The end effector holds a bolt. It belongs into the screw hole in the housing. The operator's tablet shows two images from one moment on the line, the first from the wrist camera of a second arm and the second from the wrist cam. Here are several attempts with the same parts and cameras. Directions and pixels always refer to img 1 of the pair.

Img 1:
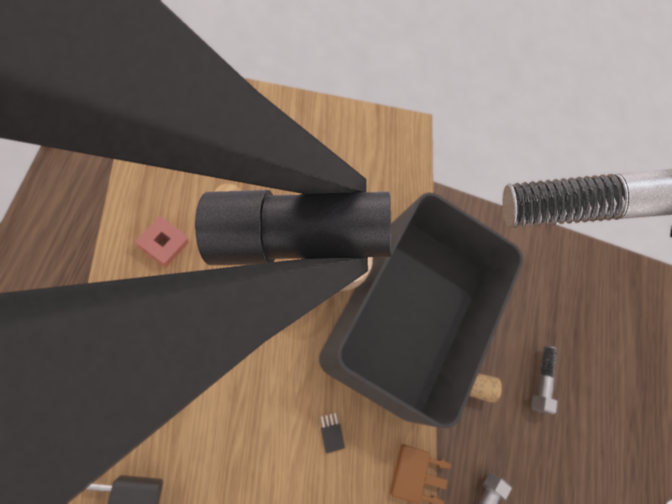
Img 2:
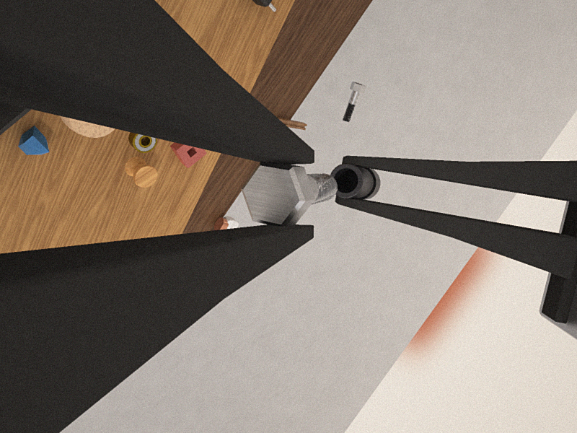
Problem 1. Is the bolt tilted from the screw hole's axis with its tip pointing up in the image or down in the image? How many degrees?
Down, 3°
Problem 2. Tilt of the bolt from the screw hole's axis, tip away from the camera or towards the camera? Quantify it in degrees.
0°
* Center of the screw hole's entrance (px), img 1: (390, 224)
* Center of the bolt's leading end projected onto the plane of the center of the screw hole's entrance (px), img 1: (390, 209)
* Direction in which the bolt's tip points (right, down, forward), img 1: [-0.99, 0.08, 0.11]
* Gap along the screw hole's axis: 30 mm

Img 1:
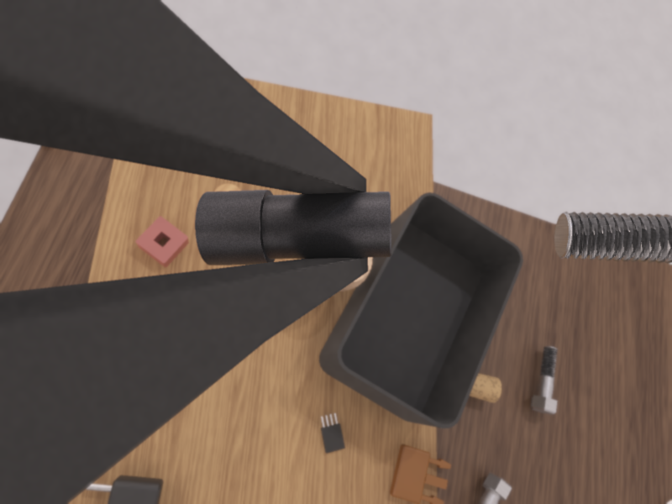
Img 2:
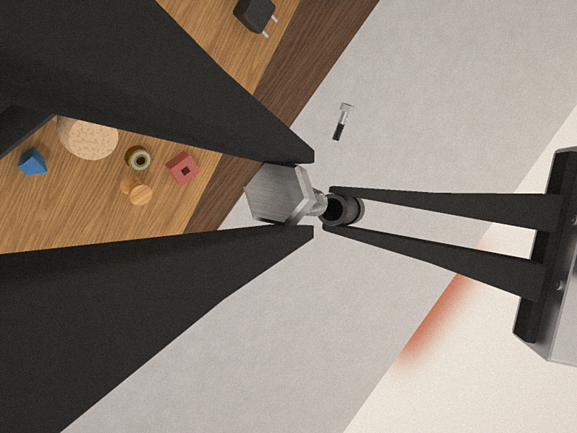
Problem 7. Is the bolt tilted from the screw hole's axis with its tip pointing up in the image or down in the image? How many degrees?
Up, 3°
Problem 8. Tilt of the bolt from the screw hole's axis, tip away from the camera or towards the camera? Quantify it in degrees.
Away, 3°
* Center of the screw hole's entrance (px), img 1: (390, 224)
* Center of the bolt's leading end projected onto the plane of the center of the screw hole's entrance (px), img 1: (391, 238)
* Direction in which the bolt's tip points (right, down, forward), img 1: [-0.99, -0.04, 0.16]
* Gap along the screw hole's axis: 42 mm
